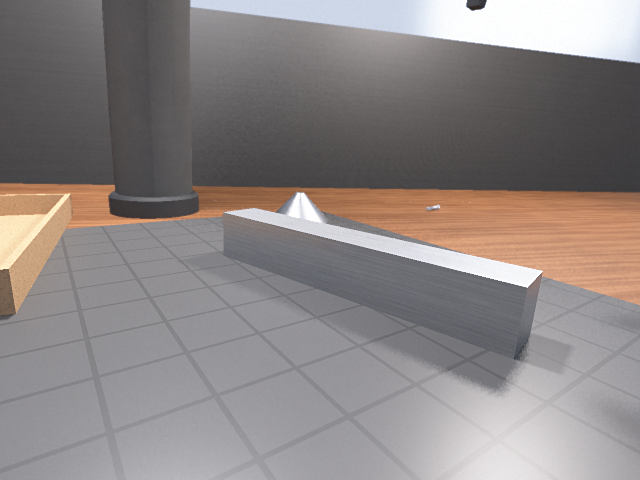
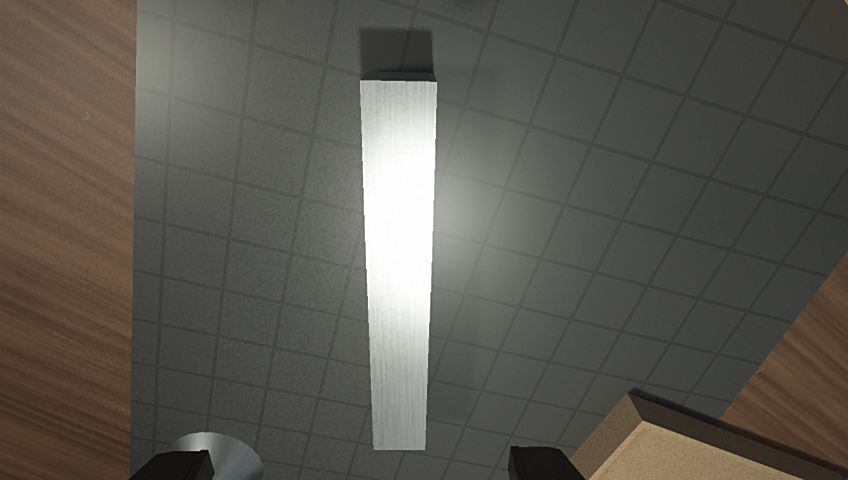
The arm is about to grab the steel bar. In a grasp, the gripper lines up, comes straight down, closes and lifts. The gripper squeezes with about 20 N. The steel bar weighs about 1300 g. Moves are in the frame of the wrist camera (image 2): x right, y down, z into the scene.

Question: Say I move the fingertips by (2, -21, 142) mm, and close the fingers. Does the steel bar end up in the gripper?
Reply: Yes.
